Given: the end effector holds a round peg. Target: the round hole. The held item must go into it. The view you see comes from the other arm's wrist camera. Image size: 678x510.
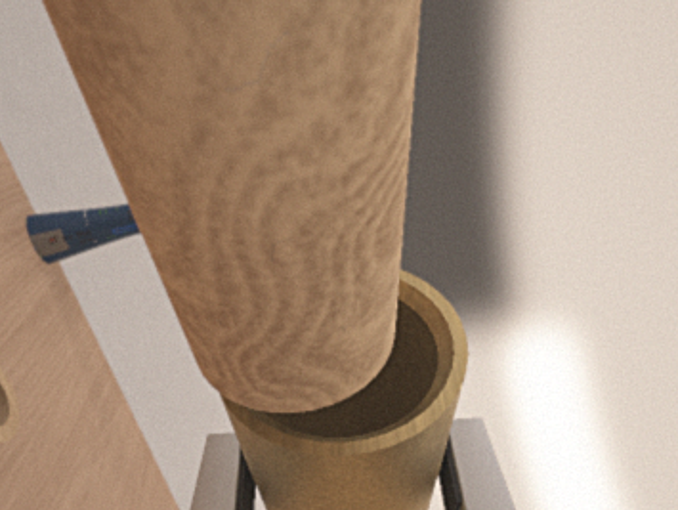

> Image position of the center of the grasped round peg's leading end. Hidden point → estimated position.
[294, 339]
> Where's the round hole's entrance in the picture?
[338, 345]
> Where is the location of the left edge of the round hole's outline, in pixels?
[239, 357]
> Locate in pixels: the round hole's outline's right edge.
[437, 334]
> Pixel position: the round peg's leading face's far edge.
[289, 281]
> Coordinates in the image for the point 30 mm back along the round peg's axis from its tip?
[259, 122]
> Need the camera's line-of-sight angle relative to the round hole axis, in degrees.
42°
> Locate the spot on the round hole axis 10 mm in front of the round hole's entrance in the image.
[335, 294]
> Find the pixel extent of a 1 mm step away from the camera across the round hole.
5.1
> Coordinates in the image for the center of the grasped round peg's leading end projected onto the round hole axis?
[337, 336]
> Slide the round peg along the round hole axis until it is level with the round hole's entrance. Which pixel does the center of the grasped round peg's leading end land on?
[296, 348]
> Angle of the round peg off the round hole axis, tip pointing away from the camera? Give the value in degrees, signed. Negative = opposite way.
0
